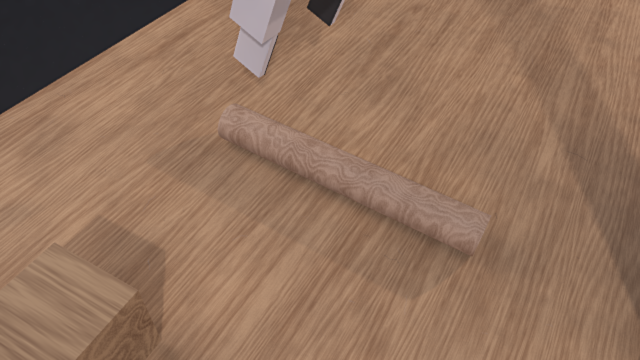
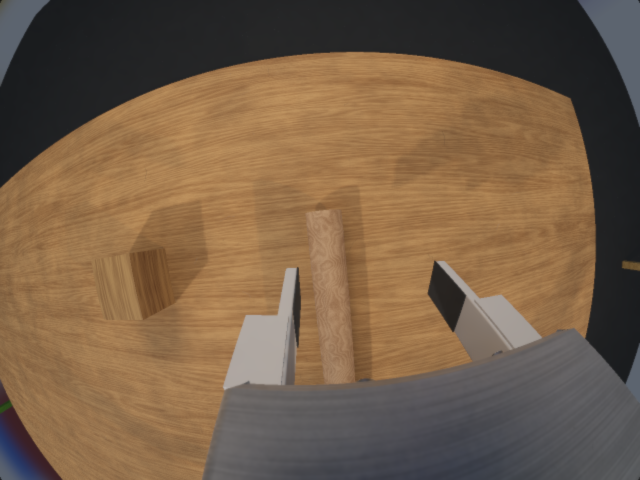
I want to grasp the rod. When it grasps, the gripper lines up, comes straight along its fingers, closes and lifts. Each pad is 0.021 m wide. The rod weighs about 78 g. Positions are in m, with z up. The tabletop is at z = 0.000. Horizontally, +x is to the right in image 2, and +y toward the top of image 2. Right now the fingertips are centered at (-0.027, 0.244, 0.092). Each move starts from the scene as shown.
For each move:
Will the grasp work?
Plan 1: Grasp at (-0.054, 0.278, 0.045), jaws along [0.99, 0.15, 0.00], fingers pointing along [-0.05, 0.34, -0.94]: No
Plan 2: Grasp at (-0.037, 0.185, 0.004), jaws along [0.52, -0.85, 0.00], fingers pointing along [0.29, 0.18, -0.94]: No
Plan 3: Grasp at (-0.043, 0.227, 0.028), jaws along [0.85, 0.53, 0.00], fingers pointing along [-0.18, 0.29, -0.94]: No
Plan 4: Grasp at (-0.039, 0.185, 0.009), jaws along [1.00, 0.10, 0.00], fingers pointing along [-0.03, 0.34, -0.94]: Yes
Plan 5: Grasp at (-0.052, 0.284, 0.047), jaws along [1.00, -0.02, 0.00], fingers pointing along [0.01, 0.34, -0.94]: No
